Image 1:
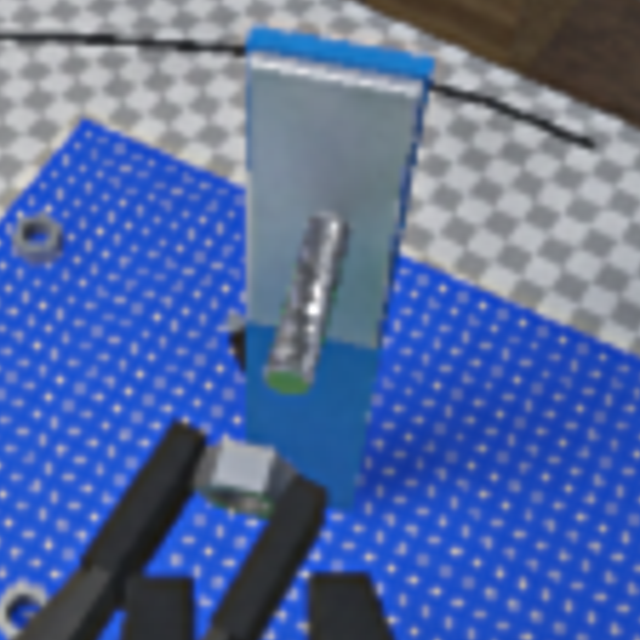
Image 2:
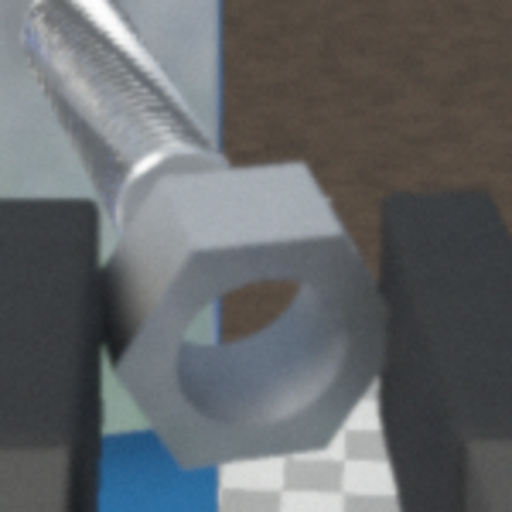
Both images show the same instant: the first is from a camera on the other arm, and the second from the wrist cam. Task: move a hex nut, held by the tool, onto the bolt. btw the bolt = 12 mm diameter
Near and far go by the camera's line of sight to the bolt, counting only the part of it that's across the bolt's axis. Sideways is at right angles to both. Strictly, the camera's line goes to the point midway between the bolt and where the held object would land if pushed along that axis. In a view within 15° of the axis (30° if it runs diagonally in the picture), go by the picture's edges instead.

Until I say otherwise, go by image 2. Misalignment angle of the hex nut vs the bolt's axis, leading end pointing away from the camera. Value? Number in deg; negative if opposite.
-7
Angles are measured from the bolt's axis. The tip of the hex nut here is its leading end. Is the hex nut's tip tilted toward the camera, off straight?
Yes.
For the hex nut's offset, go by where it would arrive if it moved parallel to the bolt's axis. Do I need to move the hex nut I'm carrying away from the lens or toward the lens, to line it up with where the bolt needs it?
I need to move it away from the lens.
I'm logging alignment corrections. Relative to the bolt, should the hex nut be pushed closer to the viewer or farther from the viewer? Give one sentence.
It should be pushed farther from the viewer.
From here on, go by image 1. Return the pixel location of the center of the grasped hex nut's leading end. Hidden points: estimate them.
(250, 459)
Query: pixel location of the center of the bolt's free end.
(287, 383)
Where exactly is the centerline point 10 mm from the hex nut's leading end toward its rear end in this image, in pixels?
(239, 500)
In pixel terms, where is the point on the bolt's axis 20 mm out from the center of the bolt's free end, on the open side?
(267, 455)
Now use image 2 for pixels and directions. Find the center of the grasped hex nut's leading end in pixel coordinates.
(226, 275)
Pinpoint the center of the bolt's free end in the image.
(179, 209)
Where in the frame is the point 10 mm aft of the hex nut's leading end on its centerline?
(261, 352)
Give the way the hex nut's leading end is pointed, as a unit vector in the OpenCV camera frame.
[-0.25, -0.40, 0.88]
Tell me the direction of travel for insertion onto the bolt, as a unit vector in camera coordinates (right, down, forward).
[-0.26, -0.27, 0.93]
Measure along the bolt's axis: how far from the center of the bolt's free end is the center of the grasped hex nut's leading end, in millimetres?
25 mm
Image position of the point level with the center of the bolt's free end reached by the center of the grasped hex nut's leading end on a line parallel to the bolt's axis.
(150, 150)
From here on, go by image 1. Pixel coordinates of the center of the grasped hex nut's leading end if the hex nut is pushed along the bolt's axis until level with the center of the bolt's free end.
(276, 367)
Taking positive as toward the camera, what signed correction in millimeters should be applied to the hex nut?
-6 mm
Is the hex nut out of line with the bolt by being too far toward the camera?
Yes
